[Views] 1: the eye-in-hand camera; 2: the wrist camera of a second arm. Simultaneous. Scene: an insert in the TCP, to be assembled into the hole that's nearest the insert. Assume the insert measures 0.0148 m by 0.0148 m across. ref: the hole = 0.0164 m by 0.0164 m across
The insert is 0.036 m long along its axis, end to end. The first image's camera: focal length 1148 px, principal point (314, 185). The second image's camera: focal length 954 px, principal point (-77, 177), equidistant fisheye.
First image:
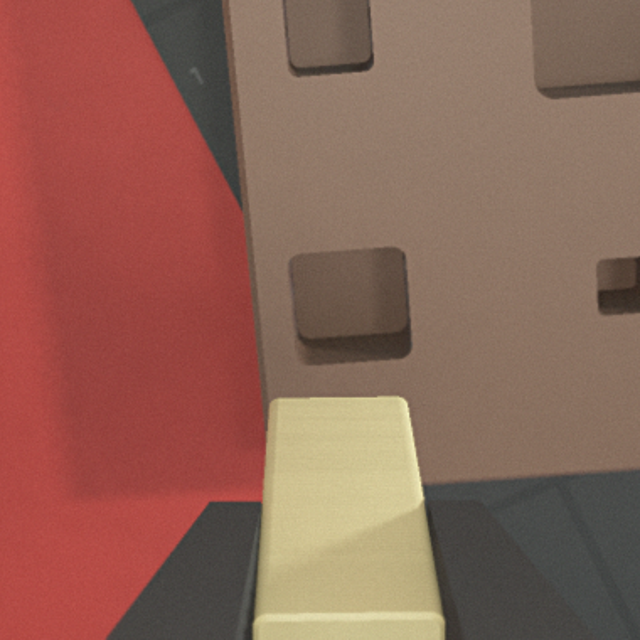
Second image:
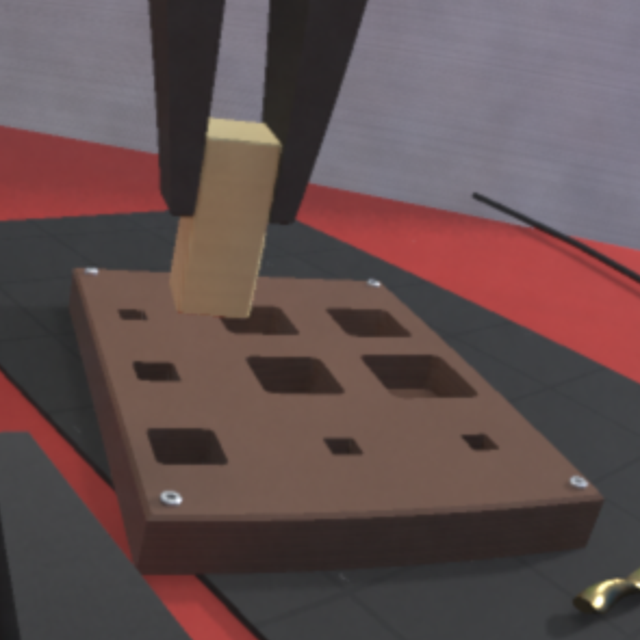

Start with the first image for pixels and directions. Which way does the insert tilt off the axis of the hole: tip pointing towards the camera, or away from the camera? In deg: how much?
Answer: 5° towards

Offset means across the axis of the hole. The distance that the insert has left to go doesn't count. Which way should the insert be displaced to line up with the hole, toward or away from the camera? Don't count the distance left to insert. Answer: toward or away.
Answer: toward

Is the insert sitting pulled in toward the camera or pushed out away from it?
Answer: Pushed out away from the camera, 5 mm.

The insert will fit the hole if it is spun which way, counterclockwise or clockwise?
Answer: counterclockwise
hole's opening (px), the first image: (350, 306)
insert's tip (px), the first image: (338, 457)
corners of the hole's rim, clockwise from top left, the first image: (286, 254), (405, 245), (413, 358), (296, 366)
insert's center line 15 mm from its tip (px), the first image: (342, 538)
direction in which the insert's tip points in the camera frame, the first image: [0.00, -0.29, 0.96]
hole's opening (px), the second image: (186, 446)
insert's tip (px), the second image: (207, 300)
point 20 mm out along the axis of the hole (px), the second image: (201, 365)
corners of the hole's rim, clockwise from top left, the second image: (144, 427), (213, 428), (230, 465), (157, 464)
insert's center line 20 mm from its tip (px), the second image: (224, 208)
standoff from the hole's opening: 37 mm
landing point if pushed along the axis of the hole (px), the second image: (180, 456)
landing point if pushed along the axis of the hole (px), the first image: (336, 340)

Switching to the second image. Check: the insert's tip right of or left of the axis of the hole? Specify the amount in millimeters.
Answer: 1 mm left

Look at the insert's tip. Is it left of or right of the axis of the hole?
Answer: left
